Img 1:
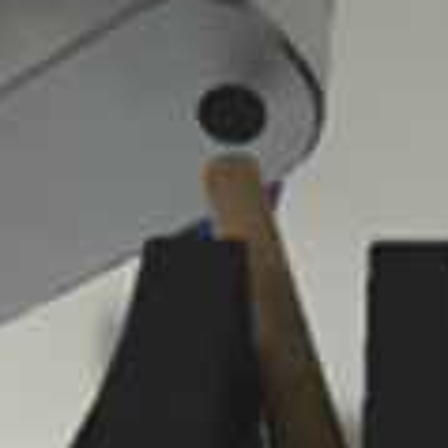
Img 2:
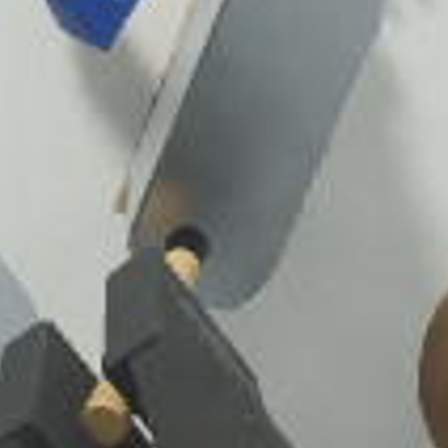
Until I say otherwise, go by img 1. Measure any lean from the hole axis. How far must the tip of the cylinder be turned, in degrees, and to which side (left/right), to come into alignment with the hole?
15.1 degrees, right

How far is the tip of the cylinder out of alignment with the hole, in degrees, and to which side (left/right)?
15.1 degrees, left

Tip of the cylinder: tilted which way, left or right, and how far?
15.1° to the left

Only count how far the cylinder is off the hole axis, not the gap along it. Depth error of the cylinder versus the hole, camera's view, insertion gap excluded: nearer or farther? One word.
farther

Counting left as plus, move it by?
1.1 mm
